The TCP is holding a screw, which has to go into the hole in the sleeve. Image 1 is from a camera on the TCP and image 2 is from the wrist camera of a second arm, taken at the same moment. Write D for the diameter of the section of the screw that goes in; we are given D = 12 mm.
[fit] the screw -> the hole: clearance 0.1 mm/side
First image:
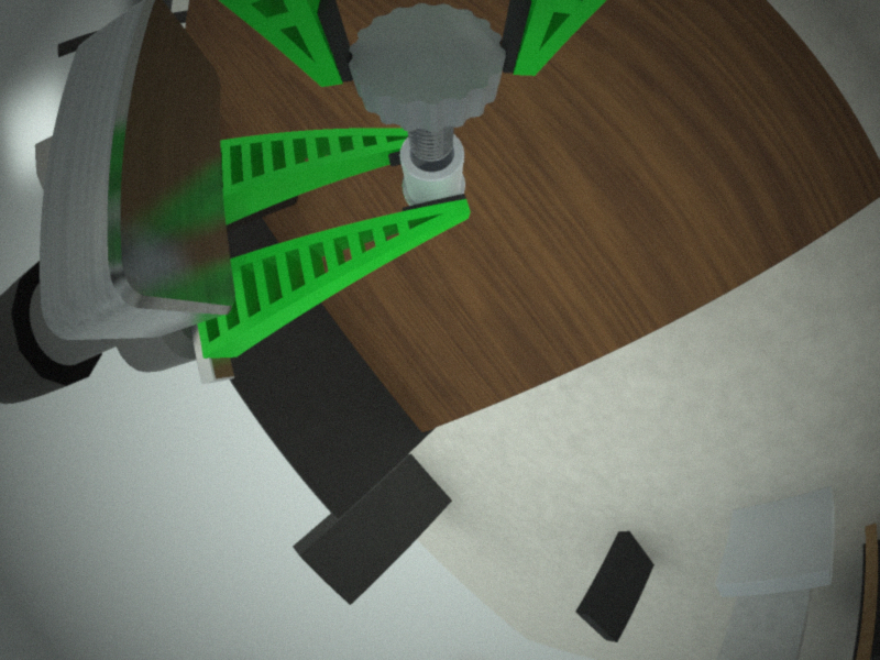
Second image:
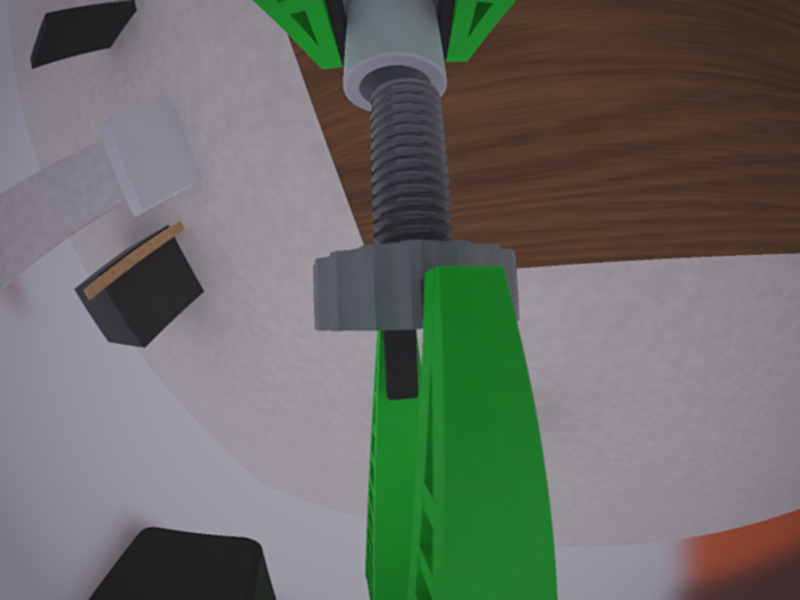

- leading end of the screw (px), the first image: (431, 143)
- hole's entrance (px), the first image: (432, 152)
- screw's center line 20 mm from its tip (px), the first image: (429, 100)
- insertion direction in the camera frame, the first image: [0.00, 0.03, 1.00]
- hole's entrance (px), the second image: (395, 88)
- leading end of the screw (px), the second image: (405, 98)
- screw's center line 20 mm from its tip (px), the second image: (411, 205)
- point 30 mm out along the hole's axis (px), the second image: (403, 257)
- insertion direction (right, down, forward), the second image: [-0.04, -1.00, 0.05]
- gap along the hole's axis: 2.1 mm
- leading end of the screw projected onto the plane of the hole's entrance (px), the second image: (404, 88)
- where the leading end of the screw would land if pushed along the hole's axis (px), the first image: (431, 147)
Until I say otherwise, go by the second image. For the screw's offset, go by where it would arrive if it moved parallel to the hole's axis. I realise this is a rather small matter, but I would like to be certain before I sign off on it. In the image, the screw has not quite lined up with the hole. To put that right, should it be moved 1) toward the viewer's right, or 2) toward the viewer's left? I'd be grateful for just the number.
2
